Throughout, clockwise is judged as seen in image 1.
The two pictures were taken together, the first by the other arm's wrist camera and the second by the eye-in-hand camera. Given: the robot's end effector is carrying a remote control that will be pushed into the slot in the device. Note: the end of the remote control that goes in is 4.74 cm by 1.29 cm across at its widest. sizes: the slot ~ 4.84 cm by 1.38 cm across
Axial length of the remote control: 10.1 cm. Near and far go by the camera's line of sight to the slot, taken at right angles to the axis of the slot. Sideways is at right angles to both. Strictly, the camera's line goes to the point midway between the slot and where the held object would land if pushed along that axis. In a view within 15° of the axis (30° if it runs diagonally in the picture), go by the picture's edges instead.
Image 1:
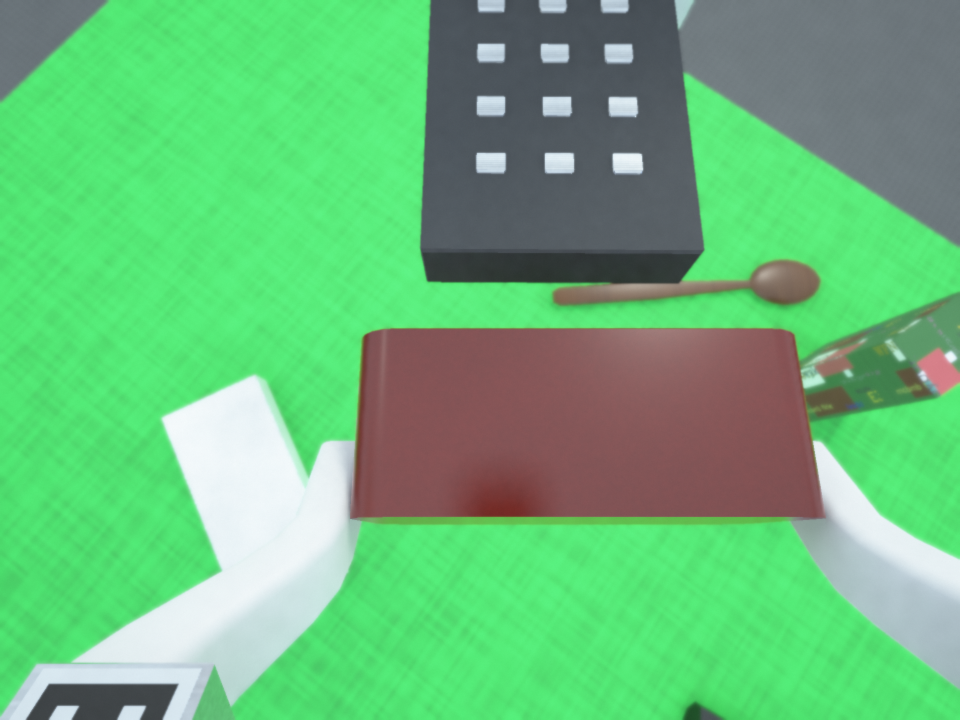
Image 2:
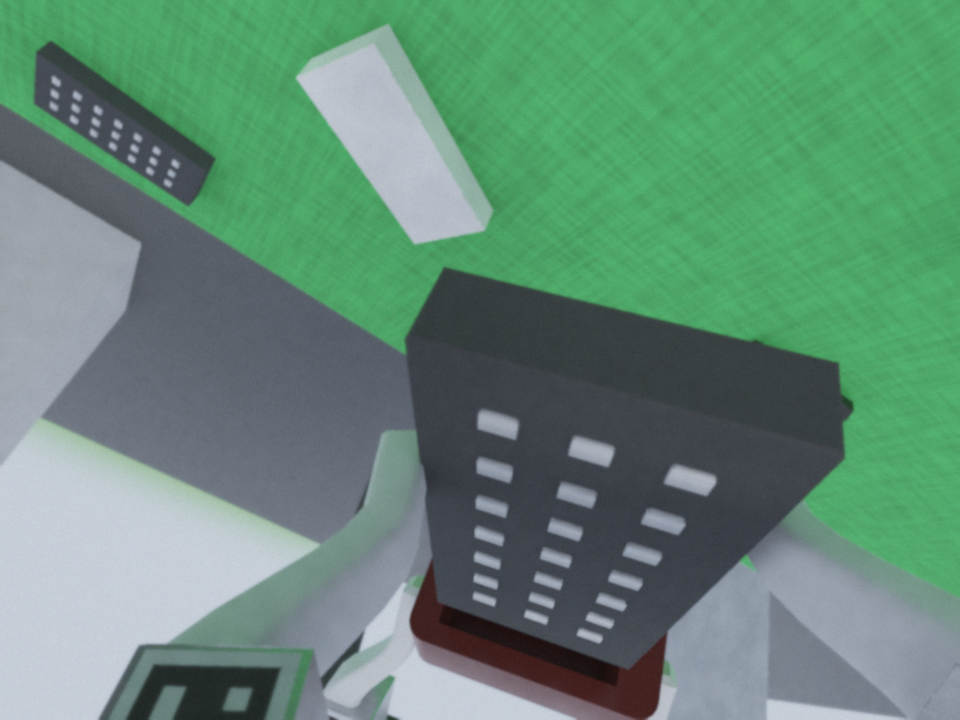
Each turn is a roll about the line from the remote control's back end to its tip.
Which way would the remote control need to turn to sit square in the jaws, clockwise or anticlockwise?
Clockwise
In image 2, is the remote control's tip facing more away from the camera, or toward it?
Away
